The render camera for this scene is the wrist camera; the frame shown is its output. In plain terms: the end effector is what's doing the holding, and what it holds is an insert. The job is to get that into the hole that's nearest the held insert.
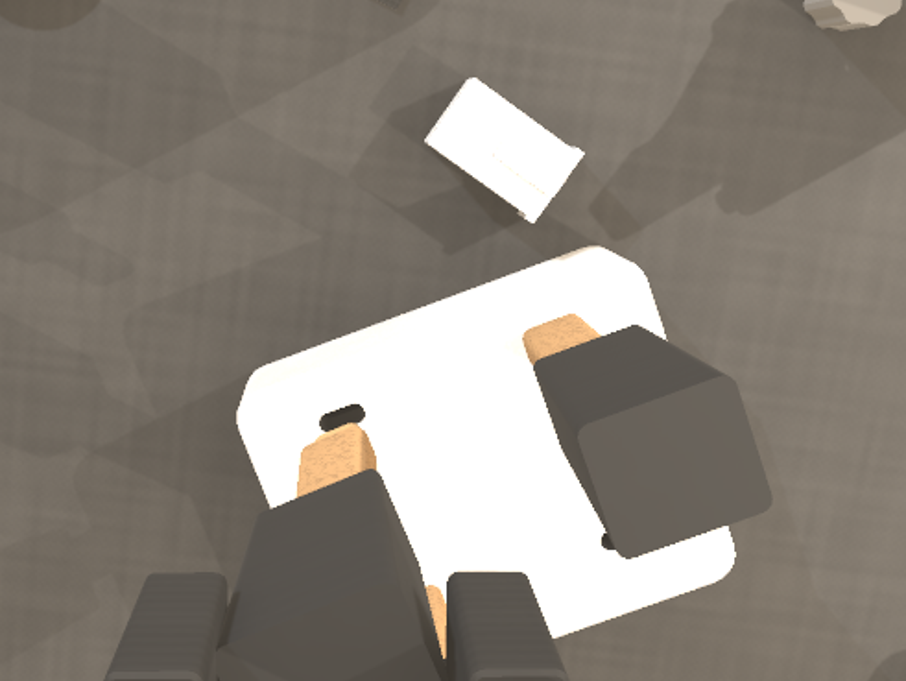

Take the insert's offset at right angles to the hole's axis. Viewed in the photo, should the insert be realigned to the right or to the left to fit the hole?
Right

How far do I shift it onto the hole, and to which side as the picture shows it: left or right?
1 mm to the right

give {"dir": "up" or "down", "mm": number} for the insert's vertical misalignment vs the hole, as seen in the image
{"dir": "up", "mm": 1}

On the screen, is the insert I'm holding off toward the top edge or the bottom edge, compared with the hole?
top

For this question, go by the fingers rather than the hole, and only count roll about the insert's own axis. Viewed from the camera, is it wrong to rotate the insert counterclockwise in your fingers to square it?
Yes
